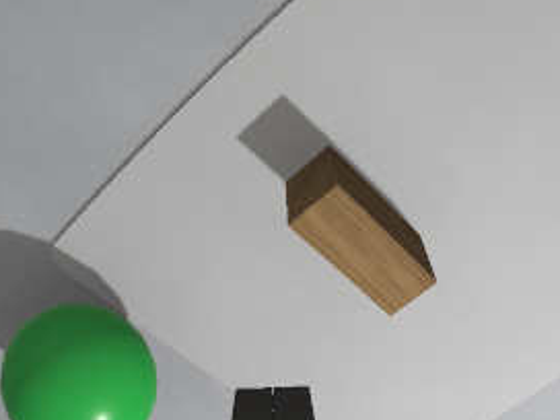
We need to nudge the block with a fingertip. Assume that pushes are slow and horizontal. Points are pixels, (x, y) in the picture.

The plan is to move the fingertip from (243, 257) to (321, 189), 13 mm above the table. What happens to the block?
It slides, and turns clockwise by about 30° (seen from above).
